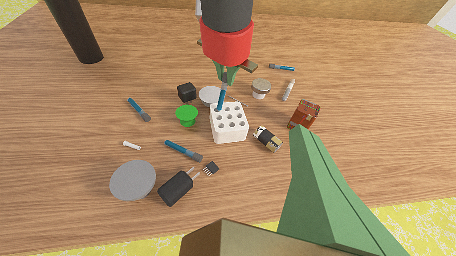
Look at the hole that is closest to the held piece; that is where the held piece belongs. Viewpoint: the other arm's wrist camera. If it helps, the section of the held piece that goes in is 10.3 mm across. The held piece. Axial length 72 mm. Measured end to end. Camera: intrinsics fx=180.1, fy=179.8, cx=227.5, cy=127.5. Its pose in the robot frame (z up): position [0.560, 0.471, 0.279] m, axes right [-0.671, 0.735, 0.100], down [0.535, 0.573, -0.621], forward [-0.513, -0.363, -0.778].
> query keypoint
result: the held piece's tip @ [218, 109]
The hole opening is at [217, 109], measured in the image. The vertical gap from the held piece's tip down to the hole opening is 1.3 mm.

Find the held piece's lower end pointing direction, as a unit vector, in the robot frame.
[0.23, 0.05, -0.97]
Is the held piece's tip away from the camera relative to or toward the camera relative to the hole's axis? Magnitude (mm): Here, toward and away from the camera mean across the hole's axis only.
Hard to tell from this view: somewhere between 5.0 mm toward and 7.0 mm away. I'd look again from closer, or from another side.
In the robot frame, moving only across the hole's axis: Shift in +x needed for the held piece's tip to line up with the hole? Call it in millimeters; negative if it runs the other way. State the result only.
+2.6
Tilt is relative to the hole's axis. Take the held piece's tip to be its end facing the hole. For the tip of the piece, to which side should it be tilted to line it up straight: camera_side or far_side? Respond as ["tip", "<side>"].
["tip", "far_side"]
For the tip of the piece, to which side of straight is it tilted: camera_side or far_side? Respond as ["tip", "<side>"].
["tip", "camera_side"]
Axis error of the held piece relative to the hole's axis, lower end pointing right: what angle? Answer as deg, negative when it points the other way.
-6.9
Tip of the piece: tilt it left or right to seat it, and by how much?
Right by 6.9°
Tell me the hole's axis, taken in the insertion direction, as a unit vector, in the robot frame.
[0.00, 0.00, -1.00]
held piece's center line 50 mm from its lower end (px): [224, 85]
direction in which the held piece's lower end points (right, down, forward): [-0.22, 0.75, 0.62]
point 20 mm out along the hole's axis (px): [217, 102]
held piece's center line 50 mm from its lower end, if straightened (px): [220, 88]
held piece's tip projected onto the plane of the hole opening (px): [218, 109]
